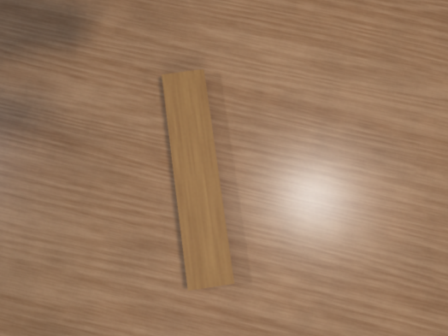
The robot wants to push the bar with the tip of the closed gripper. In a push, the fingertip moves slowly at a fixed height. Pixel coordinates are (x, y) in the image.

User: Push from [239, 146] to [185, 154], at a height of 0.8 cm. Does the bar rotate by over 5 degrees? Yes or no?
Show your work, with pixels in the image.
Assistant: In the image, it goes mostly left.
The center of mass is at [196, 174].
The push's line passes above the center of mass.
Pushing left, above the center of mass, turns it counterclockwise.
Answer: Yes
